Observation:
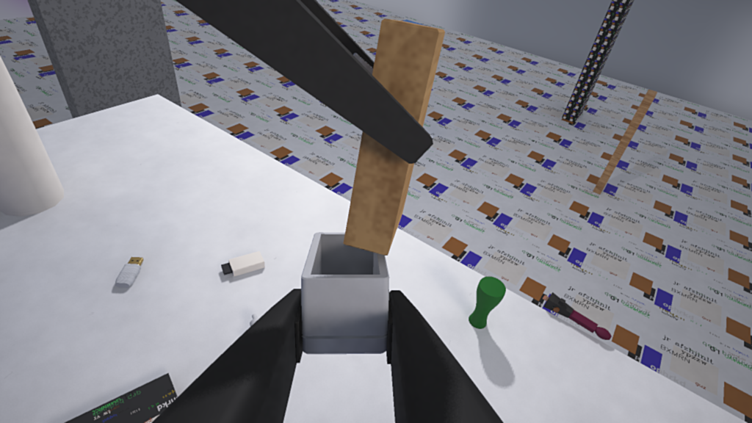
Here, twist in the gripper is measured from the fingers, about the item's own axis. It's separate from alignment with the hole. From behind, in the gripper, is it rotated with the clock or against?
with
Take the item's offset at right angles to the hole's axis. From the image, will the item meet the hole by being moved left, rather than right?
Yes
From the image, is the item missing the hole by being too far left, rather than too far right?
No
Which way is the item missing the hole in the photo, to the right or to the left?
It's missing it to the right.
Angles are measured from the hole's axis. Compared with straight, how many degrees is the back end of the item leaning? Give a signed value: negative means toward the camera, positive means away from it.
-11.5°
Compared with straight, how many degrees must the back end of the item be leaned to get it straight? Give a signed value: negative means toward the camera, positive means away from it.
+11.5°
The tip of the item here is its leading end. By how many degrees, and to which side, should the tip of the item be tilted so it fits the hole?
8.8° to the right
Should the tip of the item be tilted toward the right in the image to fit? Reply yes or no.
yes
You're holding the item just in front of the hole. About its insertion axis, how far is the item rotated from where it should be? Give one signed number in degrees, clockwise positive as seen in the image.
+13.3°
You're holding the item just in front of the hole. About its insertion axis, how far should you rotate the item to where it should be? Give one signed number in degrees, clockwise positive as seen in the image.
-13.3°
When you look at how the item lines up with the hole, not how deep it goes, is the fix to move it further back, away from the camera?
No
